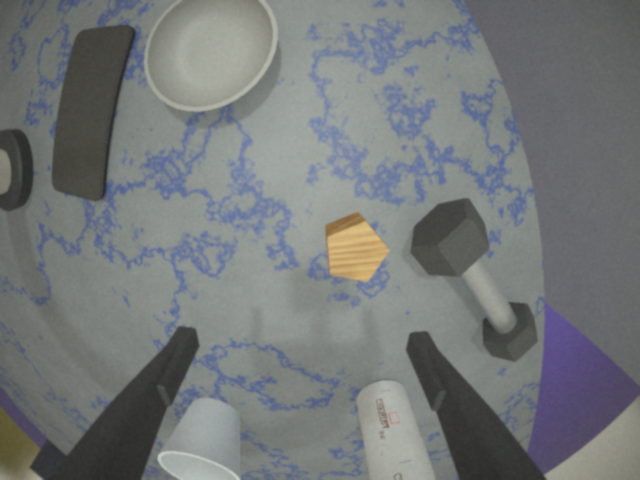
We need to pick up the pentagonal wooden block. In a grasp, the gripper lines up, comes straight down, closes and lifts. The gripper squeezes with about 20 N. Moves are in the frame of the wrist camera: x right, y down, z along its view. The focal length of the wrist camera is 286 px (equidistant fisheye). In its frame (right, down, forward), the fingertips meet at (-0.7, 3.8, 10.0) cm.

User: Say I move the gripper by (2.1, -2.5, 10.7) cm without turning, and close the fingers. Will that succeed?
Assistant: Yes
